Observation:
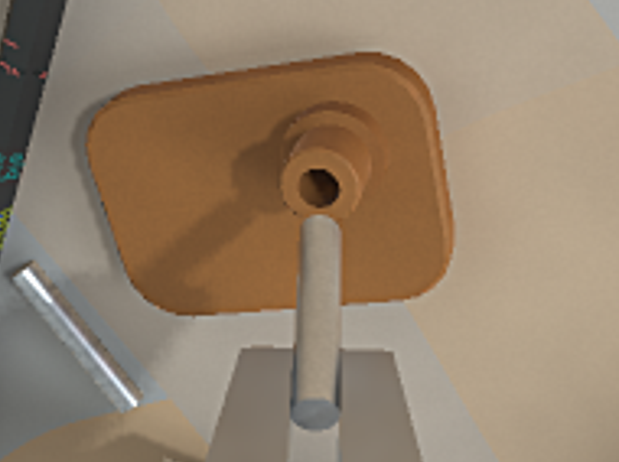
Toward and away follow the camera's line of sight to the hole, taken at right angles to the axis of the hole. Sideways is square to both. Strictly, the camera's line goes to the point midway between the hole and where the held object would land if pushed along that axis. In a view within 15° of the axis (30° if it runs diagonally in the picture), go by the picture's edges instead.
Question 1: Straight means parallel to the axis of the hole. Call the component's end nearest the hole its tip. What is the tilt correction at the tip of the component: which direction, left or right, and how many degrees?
Right, 14.4°

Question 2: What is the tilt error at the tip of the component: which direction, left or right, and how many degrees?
Left, 14.4°

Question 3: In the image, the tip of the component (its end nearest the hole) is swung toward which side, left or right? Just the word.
left

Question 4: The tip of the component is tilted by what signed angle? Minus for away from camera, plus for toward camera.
+5.5°

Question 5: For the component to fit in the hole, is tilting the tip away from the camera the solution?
Yes

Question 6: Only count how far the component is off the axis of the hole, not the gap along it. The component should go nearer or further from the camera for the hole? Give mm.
Nearer, 1.7 mm.

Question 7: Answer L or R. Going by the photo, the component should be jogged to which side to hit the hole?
L
